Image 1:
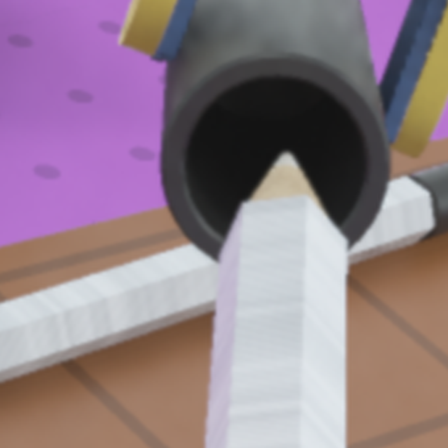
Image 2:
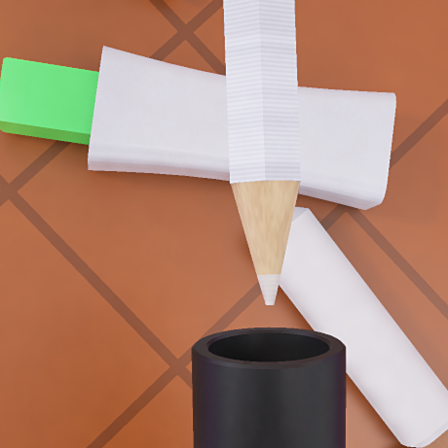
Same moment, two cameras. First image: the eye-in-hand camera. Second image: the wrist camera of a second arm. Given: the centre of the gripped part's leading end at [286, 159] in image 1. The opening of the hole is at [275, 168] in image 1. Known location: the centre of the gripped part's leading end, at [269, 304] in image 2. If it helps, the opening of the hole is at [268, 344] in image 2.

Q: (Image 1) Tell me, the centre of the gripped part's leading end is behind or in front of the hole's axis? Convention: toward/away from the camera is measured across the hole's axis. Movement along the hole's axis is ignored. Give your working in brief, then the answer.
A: Image 1: leading end at [286, 159], hole at [275, 168]
Image 2: leading end at [269, 304], hole at [268, 344]
Let g be the gap along the axis, d the offset away from image 1's camera, and s the offset to the right in image 1
s ≈ 1.0 mm
In image 1 it looks -0.6 mm out along the axis: 0.29 g + 0.96 d - 0.01 s = -0.6
In image 2 it looks 5.1 mm out along the axis: 0.97 g + 0.23 d - 0.11 s = 5.1
Solving: g = 5.9 mm, d = -2.4 mm
So: In front

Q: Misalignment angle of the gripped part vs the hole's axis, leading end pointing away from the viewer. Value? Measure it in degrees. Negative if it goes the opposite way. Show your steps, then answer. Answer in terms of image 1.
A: If it were straight, the gripped part would be seen about 17° from end-on
It's seen about 27° from end-on
Its tail end leans 27 - 17 = 10° away from the viewer, so its leading end points toward the viewer
So: -10

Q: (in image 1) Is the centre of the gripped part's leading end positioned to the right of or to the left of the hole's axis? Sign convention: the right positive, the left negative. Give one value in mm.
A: 1.0

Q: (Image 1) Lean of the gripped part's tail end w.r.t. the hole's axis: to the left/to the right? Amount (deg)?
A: Left, 3°
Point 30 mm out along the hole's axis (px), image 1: [282, 281]
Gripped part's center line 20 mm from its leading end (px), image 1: [281, 275]
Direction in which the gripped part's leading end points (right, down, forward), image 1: [0.04, -0.61, 0.79]
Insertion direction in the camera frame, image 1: [0.01, -0.46, 0.89]
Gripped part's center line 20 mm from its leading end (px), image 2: [264, 148]
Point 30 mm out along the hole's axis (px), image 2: [267, 113]
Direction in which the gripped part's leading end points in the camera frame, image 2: [0.04, 1.00, -0.01]
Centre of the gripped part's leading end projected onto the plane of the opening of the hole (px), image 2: [270, 350]
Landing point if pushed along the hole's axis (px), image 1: [284, 139]

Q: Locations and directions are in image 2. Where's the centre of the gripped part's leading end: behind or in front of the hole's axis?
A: In front

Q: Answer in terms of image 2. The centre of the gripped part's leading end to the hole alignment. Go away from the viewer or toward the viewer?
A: Away
